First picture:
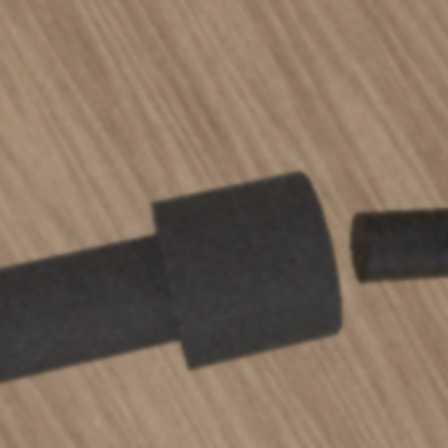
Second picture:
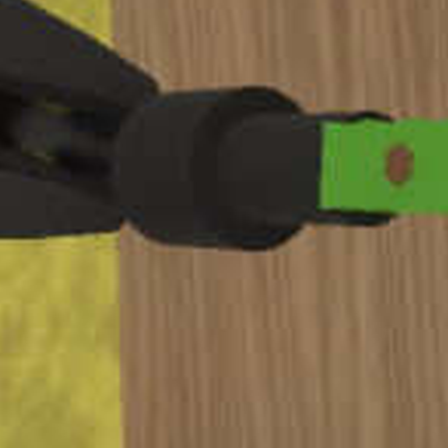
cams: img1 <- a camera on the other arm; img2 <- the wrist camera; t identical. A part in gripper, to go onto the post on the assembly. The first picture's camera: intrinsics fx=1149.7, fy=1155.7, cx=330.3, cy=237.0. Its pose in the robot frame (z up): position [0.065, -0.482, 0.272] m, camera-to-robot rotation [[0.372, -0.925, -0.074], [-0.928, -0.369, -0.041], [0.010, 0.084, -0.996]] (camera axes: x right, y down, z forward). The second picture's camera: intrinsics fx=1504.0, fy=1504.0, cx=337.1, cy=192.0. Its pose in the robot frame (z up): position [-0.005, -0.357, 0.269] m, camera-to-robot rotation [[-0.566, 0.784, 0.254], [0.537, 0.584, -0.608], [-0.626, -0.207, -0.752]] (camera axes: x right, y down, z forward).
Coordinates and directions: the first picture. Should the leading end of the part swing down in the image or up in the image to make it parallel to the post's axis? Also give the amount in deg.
9 degrees down

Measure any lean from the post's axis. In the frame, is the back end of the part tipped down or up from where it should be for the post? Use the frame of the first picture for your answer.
down

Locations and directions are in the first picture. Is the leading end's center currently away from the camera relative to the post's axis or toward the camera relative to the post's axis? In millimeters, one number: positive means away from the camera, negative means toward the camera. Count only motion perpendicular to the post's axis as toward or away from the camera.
2.0

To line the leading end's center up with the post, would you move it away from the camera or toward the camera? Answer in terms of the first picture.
toward

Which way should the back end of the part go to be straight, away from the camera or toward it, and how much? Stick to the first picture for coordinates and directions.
Toward the camera, 4 degrees.

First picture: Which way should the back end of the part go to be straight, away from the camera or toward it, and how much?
Toward the camera, 4 degrees.
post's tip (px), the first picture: (359, 247)
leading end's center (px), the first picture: (319, 252)
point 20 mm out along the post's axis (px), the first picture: (188, 257)
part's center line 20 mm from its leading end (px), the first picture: (151, 290)
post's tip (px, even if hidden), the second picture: (146, 163)
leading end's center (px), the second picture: (175, 168)
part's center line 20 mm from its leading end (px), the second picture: (268, 169)
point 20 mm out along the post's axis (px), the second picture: (221, 188)
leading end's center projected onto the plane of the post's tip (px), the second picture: (160, 163)
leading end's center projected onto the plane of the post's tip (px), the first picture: (355, 250)
